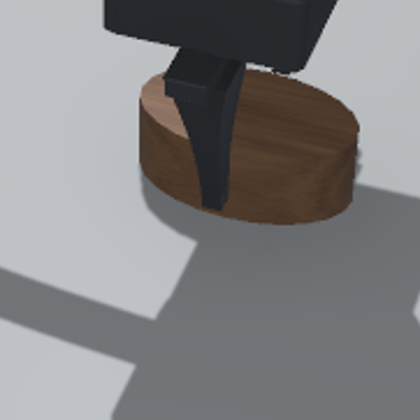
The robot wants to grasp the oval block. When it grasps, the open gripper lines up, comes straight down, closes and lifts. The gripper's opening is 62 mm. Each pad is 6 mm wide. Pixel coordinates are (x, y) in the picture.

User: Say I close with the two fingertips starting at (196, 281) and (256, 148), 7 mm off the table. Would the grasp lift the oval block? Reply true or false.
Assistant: false
